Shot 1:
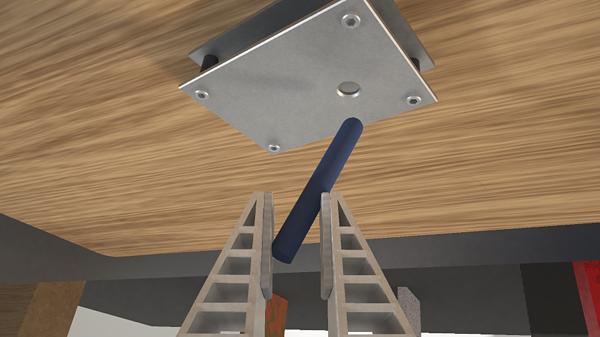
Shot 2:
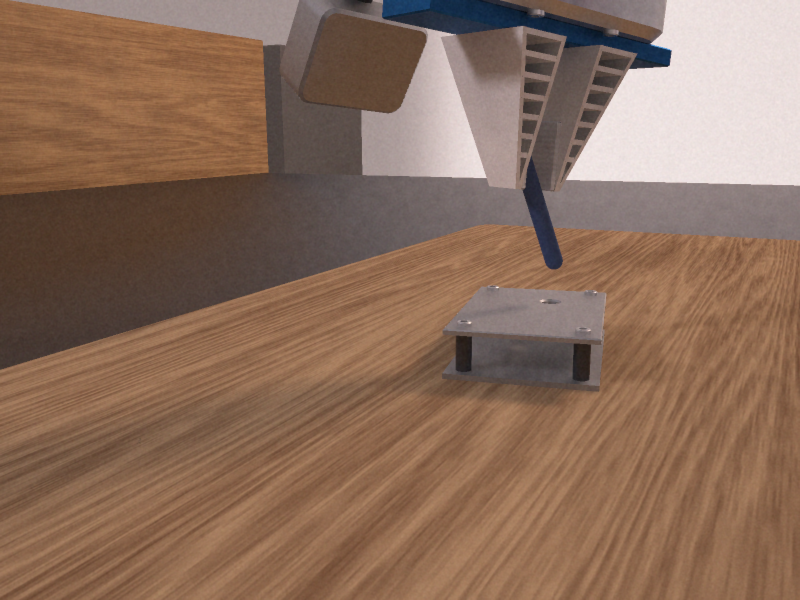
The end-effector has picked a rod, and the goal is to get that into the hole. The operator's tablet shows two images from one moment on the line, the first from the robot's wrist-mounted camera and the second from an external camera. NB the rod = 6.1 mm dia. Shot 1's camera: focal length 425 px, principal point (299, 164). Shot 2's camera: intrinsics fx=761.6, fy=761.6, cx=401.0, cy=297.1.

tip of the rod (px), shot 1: (356, 120)
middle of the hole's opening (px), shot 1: (348, 89)
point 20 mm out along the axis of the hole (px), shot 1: (346, 146)
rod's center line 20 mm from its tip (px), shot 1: (326, 173)
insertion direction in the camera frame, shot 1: [0.10, -0.86, 0.50]
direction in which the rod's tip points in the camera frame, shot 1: [0.45, -0.73, 0.51]
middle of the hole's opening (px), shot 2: (550, 301)
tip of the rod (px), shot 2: (556, 268)
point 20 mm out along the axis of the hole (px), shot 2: (552, 244)
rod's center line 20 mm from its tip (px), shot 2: (540, 216)
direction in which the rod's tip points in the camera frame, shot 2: [0.34, 0.87, 0.36]
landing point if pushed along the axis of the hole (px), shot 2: (555, 300)
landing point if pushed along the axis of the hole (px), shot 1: (357, 90)
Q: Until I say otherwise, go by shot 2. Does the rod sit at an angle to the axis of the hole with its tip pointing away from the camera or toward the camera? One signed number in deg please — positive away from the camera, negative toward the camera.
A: 13.6
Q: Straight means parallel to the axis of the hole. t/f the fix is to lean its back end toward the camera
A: false
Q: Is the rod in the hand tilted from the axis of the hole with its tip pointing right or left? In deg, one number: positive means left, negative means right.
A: -17.4
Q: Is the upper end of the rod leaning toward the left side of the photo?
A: Yes
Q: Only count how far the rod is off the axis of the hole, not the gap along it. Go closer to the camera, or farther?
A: Closer.
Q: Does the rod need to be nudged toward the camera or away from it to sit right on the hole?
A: Toward it
